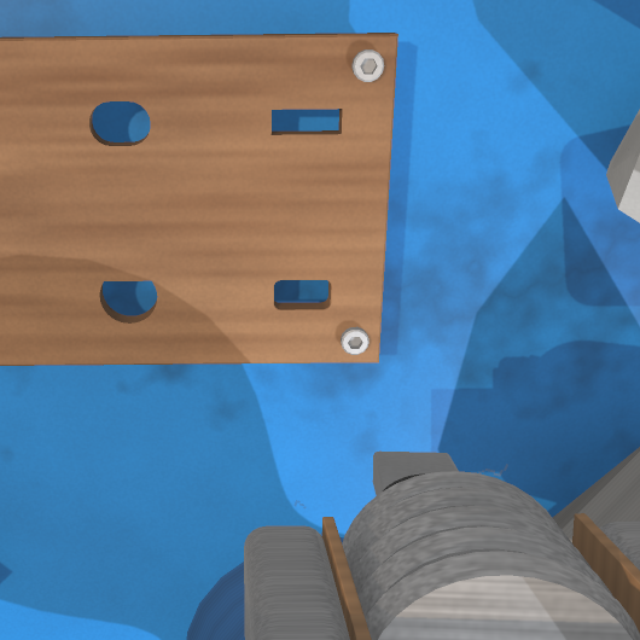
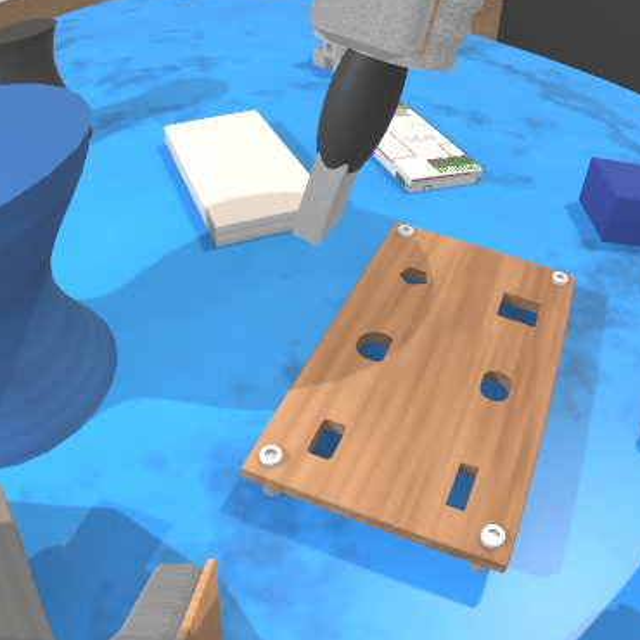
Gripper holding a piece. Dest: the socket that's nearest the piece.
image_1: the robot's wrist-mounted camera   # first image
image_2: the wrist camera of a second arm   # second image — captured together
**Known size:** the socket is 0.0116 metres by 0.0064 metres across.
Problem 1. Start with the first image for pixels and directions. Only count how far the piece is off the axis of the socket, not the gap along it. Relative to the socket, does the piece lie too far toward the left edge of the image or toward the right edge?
It lies too far toward the right edge.

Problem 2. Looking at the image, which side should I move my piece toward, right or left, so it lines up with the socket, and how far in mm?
Left, 8.3 mm

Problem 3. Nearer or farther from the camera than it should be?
farther

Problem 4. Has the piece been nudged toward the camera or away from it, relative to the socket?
Away from it

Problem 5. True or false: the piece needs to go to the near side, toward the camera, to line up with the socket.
True

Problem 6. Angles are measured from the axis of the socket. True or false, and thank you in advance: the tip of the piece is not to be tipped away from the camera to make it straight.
True

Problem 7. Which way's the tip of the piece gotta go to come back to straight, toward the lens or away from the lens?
Toward

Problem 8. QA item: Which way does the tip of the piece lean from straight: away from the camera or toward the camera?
The tip leans 15° away from the camera.
